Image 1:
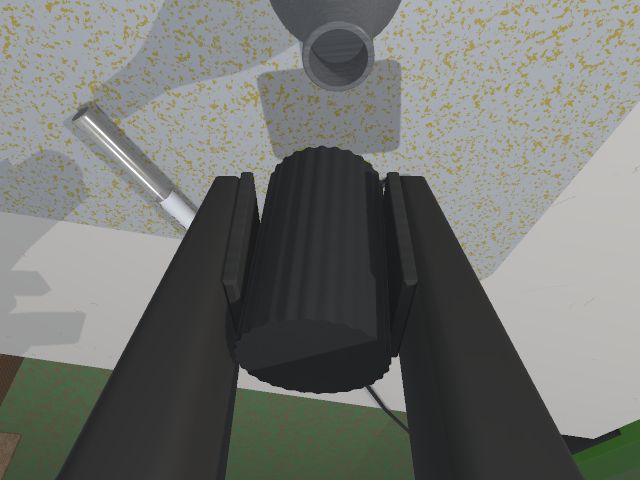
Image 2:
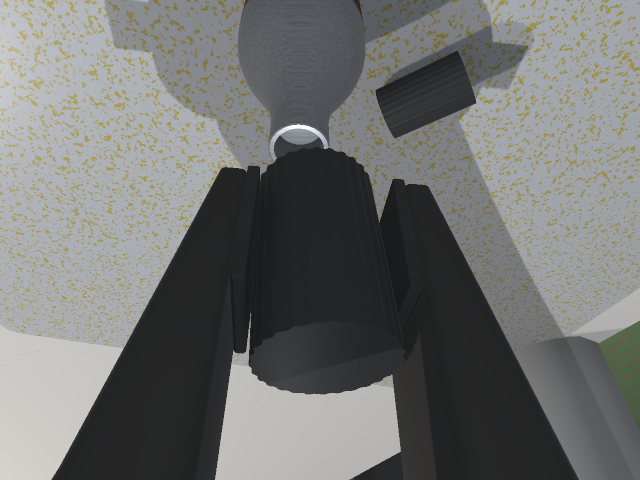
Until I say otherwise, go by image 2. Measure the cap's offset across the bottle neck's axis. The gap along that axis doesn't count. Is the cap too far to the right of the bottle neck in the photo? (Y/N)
Y
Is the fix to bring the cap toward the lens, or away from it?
Away from the lens, 9.5 mm.
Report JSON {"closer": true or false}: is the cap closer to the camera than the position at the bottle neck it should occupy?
{"closer": true}
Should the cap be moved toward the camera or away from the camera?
away from the camera
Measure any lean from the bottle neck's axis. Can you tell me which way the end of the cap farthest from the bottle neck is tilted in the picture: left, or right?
Right
